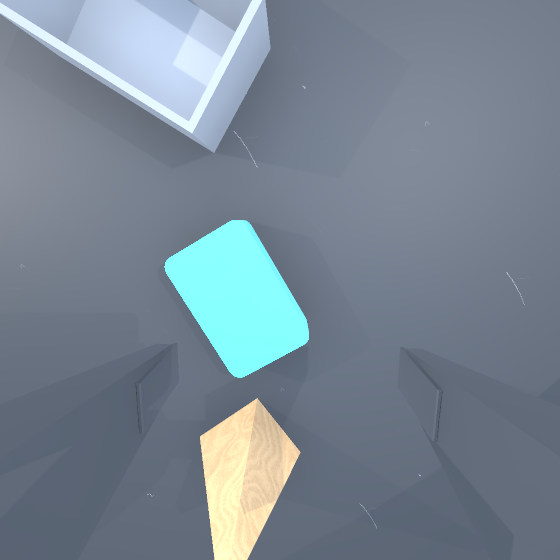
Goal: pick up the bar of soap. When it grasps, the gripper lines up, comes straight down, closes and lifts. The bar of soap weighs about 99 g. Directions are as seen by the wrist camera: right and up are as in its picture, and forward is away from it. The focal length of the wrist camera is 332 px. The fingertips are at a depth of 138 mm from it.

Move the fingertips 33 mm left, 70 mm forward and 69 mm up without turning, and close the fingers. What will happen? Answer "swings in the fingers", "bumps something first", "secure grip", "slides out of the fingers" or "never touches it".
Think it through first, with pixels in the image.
Open fingertips: (160, 224) and (305, 226)
Their height above the table: 11 mm
Way in: clear.
The fingers overlap it by 14 mm from their tips.
They meet a corner or a slope.
That's too steep for friction to hold.
Answer: slides out of the fingers

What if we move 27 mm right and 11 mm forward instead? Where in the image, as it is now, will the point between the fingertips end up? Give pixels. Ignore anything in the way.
(346, 357)

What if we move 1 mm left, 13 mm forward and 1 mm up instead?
(285, 355)

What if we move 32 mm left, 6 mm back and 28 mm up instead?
(206, 296)
